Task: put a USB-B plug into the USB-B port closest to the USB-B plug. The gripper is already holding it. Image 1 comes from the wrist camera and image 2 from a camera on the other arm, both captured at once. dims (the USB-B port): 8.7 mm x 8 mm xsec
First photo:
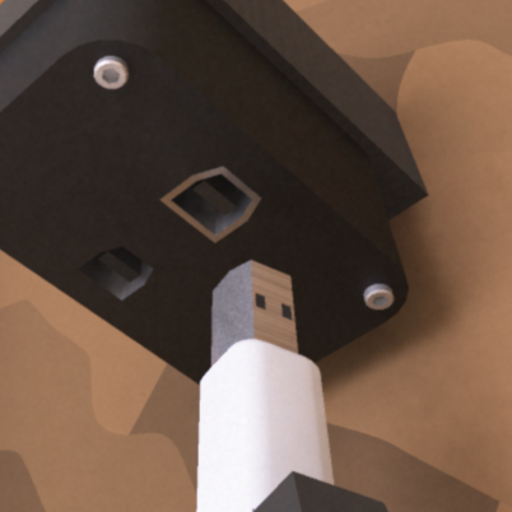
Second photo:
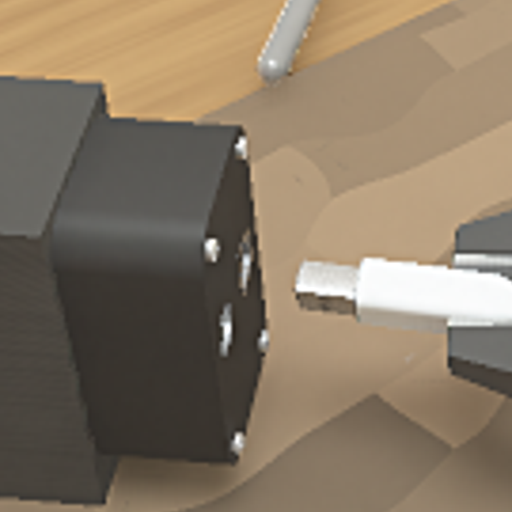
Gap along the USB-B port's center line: 10 mm
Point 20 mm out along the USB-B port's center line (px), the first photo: [216, 329]
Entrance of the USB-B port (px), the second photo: [245, 259]
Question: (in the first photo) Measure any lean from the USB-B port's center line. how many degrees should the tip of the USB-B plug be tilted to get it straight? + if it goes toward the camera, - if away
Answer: -3°
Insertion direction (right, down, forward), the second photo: [-0.99, -0.08, 0.08]
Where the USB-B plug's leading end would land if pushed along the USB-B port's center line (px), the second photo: [248, 279]
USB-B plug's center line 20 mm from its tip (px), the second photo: [400, 295]
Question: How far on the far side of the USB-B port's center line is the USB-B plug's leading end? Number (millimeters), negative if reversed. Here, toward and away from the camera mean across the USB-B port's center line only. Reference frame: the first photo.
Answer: 4
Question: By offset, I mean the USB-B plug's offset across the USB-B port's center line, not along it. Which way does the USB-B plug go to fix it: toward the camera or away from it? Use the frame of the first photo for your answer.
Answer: Toward the camera, 4 mm.
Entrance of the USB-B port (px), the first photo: [214, 202]
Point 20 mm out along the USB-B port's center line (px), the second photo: [347, 267]
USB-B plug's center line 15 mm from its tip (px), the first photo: [260, 400]
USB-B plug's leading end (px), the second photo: [299, 283]
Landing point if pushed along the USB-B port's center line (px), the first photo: [250, 224]
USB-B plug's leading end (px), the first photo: [255, 283]
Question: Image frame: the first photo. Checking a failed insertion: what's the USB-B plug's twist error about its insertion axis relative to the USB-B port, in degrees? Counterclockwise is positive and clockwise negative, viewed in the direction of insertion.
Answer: 17°
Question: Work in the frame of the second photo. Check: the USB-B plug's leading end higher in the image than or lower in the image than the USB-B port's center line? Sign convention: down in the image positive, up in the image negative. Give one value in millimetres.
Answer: 4
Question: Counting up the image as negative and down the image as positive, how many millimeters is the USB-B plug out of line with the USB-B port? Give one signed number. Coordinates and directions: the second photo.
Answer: +4 mm
